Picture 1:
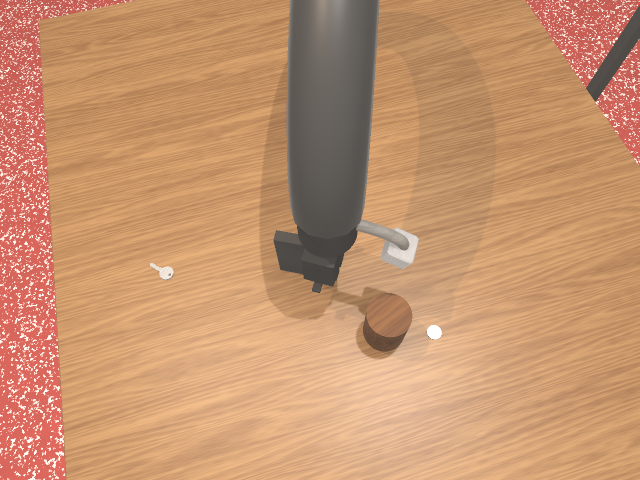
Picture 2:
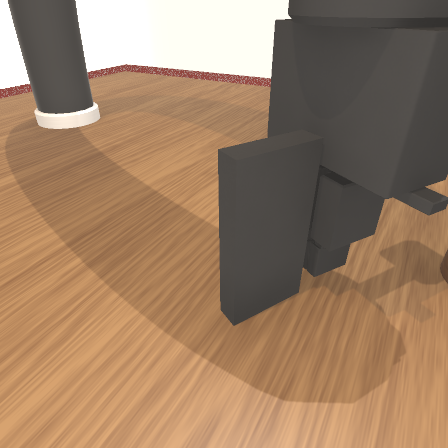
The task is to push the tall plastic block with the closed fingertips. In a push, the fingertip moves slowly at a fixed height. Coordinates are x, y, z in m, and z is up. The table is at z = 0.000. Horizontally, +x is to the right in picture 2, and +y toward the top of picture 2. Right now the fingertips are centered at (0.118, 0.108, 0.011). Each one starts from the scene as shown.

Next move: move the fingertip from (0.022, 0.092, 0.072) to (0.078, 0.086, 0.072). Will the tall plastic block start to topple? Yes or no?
Yes

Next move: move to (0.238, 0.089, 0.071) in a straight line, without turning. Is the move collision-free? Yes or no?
No

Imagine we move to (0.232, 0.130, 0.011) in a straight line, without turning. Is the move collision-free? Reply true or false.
false

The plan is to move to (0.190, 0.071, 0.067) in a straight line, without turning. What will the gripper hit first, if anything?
Nothing
